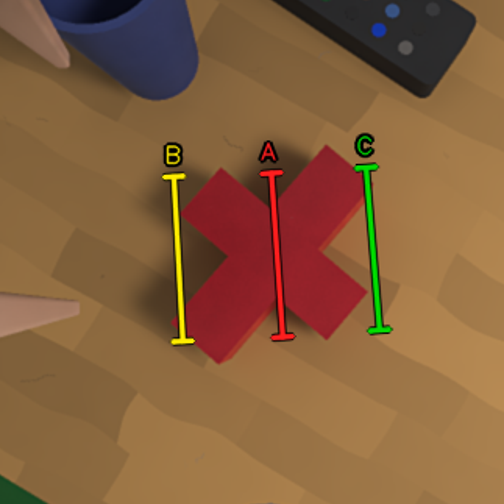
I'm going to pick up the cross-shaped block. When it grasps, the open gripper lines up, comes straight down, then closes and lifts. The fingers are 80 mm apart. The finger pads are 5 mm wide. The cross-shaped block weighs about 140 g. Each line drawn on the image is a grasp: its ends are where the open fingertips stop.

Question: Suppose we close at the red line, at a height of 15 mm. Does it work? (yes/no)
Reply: yes
